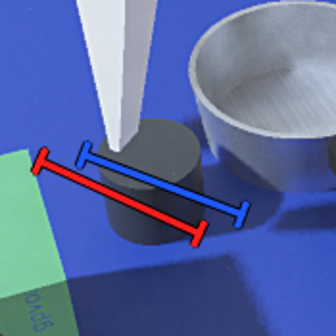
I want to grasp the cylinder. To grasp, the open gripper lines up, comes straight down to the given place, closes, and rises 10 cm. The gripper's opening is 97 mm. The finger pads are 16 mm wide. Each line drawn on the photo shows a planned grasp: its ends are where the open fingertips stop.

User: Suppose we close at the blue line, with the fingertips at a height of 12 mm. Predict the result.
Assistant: It's held firmly, and lifts cleanly.
